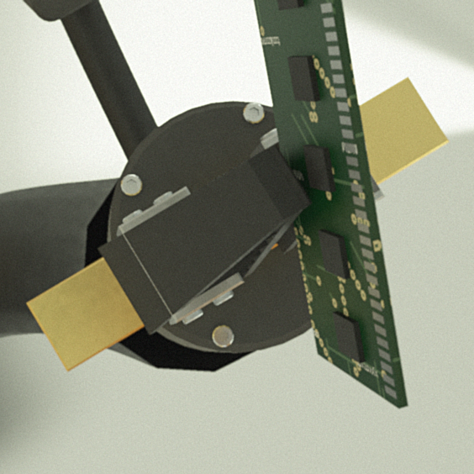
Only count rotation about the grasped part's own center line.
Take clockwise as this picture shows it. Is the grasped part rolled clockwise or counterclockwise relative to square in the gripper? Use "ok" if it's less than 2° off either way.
clockwise
